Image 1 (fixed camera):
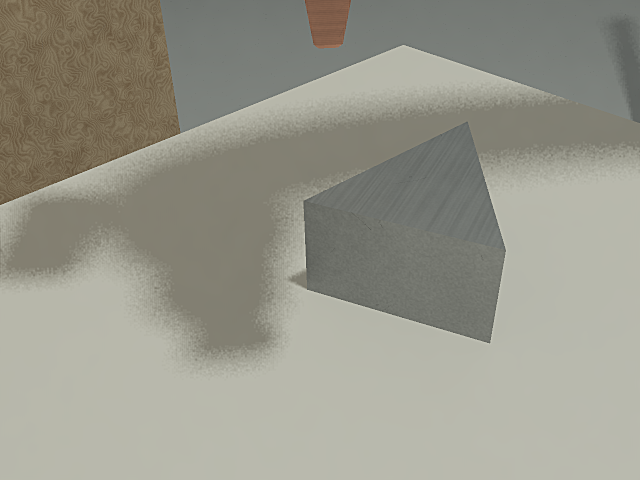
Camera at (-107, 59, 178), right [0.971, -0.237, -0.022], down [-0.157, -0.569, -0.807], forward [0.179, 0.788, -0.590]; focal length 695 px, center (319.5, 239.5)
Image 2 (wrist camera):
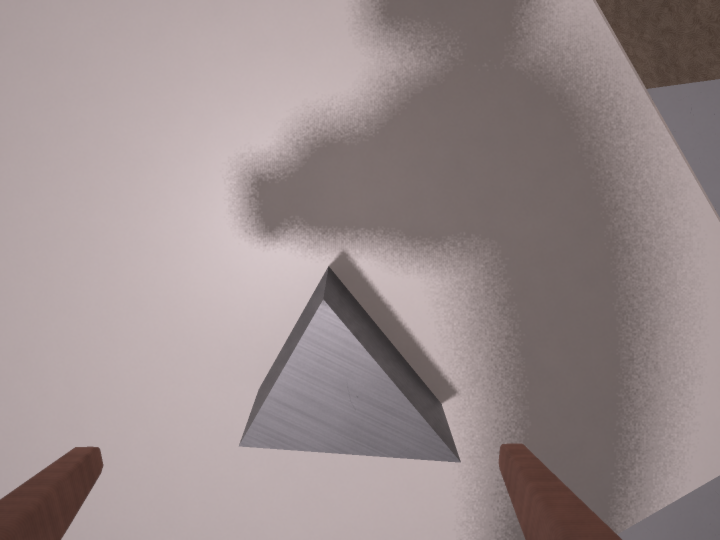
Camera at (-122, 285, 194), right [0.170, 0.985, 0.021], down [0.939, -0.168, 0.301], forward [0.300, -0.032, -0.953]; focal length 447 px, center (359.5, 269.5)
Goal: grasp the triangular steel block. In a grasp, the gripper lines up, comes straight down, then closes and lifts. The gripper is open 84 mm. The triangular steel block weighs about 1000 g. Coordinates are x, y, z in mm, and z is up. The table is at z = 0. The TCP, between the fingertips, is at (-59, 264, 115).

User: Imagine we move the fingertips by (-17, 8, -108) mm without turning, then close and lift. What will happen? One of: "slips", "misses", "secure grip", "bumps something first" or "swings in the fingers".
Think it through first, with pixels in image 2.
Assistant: Open fingertips: (240, 246) and (436, 246)
Their height above the table: 8 mm
Way in: clear.
Between the pads: nothing. They close 8 mm to the side of it.
Answer: misses

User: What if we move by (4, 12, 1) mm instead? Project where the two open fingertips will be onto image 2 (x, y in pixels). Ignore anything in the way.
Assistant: (161, 469) and (559, 466)

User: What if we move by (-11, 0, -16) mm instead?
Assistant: (122, 373) and (474, 372)
